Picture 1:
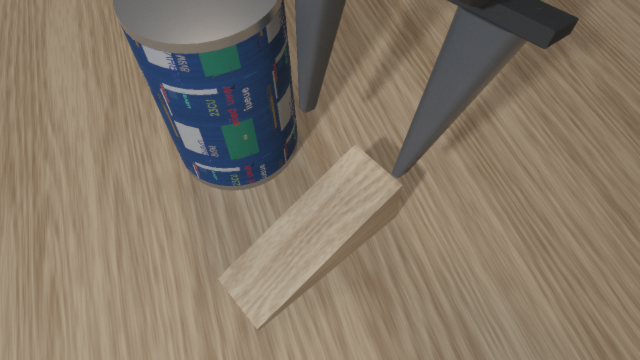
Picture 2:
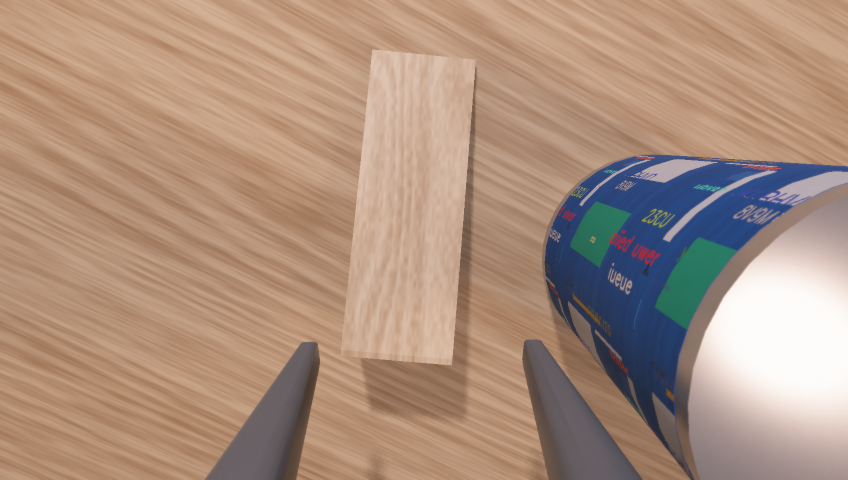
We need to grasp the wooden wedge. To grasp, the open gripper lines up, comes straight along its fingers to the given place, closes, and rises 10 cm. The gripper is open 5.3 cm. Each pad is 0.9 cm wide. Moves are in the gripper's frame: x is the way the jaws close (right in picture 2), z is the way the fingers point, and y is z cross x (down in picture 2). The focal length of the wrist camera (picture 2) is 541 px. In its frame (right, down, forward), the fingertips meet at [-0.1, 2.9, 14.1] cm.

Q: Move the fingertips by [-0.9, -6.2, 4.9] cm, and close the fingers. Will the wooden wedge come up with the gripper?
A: No

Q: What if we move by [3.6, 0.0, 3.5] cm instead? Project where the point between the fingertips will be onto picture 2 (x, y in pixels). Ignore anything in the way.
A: [533, 274]

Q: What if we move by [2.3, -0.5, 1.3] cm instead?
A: [504, 303]

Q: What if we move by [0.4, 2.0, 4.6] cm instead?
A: [432, 306]
